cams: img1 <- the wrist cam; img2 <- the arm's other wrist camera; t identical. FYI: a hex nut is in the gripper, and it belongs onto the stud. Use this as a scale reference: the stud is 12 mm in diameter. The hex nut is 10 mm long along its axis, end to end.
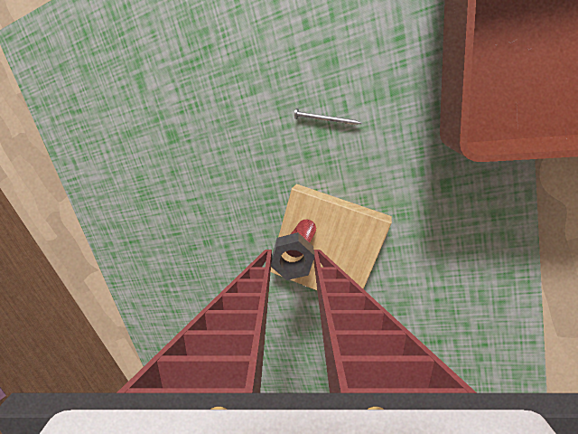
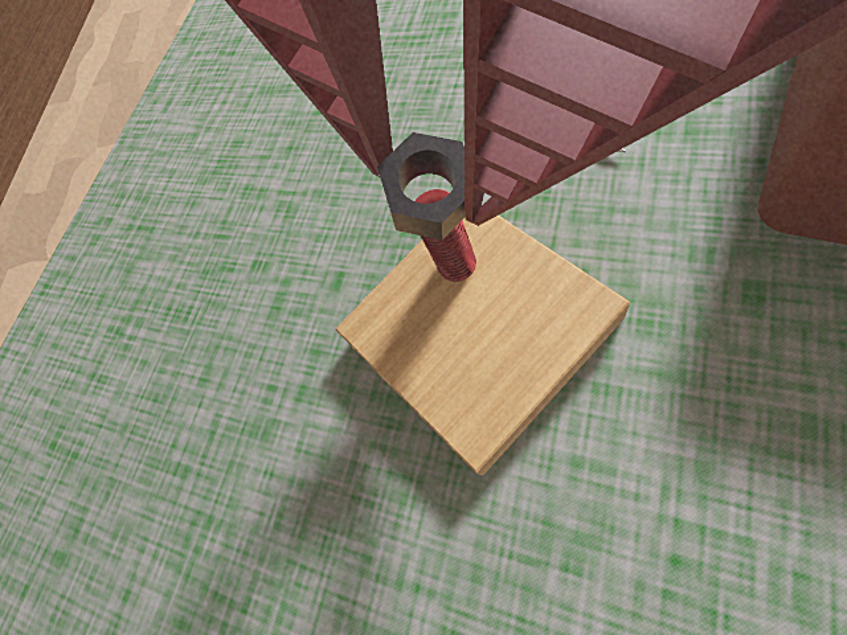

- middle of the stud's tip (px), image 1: x=294, y=247
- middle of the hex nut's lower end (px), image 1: x=292, y=251
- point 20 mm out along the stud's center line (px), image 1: x=282, y=265
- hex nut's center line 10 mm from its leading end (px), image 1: x=292, y=261
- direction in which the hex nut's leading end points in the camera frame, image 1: [0.00, -0.37, 0.93]
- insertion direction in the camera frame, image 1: [0.28, -0.31, 0.91]
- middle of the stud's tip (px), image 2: x=432, y=208
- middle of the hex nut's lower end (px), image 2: x=428, y=198
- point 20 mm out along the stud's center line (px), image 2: x=408, y=151
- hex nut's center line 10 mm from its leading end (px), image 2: x=427, y=177
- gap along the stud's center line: 4.2 mm
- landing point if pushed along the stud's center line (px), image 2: x=433, y=208
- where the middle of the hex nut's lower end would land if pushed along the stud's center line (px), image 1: x=294, y=247

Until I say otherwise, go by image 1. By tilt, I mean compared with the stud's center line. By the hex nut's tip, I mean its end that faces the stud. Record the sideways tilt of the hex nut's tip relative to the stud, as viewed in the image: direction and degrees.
Left, 16°

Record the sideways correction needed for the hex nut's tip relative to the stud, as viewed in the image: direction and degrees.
Right, 16°

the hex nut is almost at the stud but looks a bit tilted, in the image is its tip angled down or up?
its tip is angled up.

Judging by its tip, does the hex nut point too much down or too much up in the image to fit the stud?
up
